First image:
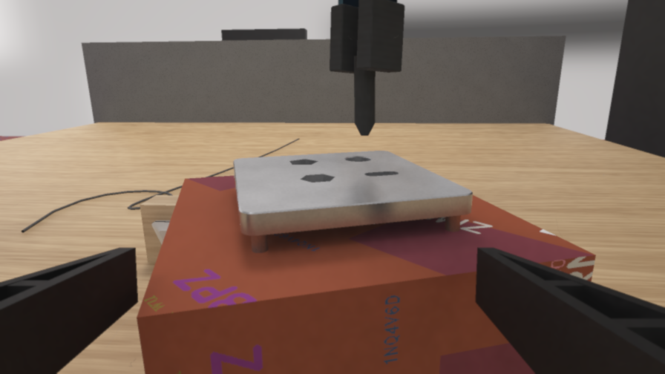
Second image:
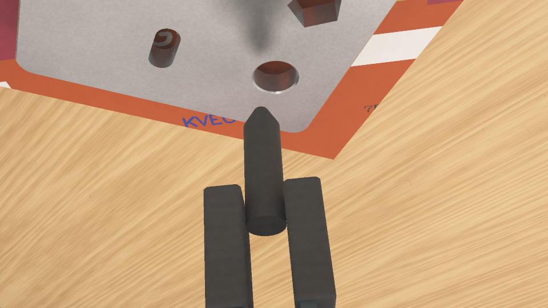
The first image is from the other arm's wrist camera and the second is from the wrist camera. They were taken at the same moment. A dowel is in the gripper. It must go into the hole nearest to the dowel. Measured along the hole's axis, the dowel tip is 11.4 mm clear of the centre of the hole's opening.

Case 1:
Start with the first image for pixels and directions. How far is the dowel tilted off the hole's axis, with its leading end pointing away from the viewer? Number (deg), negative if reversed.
-0.5
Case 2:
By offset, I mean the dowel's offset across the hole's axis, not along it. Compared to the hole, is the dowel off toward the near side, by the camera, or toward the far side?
Toward the near side, 3 mm.
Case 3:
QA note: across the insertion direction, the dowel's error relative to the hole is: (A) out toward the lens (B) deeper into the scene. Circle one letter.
A
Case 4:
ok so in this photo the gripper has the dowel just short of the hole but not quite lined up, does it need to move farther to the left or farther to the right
farther to the left
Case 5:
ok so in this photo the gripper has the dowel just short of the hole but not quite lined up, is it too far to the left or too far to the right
too far to the right
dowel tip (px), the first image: (364, 135)
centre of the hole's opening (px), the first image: (358, 158)
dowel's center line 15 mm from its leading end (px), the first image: (364, 101)
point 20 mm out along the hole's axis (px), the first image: (358, 115)
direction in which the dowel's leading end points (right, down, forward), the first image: [0.02, 0.97, 0.26]
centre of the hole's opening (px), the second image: (275, 77)
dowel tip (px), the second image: (260, 111)
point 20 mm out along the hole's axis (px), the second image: (277, 136)
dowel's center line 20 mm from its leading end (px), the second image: (263, 174)
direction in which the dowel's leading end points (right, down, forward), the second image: [-0.05, -0.80, 0.60]
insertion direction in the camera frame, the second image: [-0.03, -0.80, 0.59]
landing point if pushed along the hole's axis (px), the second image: (260, 79)
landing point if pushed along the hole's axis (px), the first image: (364, 160)
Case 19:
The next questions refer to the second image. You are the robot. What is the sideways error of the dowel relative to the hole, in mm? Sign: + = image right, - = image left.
-4 mm
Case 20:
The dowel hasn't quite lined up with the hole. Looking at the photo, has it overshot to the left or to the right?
It has overshot to the left.
